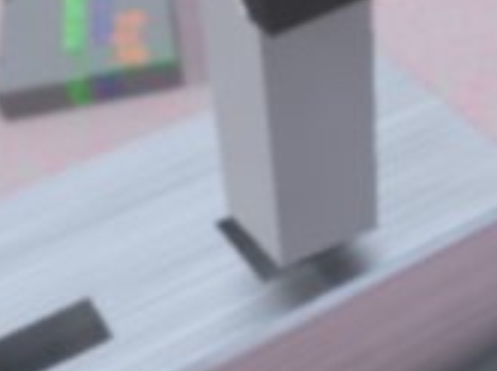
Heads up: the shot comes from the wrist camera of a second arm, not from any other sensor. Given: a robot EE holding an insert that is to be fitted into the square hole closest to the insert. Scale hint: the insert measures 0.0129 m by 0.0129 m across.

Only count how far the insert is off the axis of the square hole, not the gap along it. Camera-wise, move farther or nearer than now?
Farther

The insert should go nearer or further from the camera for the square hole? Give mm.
Further, 4.7 mm.

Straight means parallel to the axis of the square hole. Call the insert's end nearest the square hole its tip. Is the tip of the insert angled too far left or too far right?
Too far left

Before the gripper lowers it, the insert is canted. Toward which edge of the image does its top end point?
Right

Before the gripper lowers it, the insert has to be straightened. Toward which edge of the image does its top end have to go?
Left

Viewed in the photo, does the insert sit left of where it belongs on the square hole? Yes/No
No
